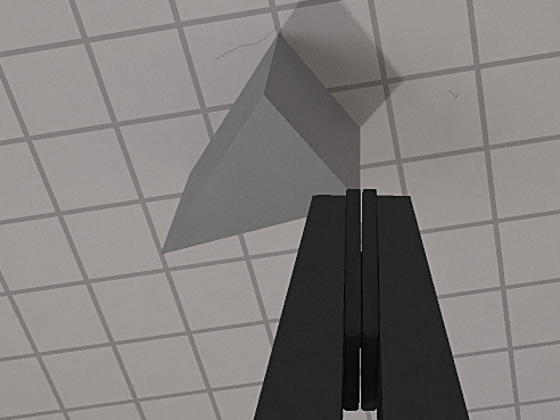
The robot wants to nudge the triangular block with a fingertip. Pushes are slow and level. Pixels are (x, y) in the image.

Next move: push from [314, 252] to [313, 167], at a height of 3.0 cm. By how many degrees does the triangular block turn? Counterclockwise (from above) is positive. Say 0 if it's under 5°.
29

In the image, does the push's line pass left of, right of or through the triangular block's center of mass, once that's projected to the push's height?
Right of it

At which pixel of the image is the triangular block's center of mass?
[268, 147]

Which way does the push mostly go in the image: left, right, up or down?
up
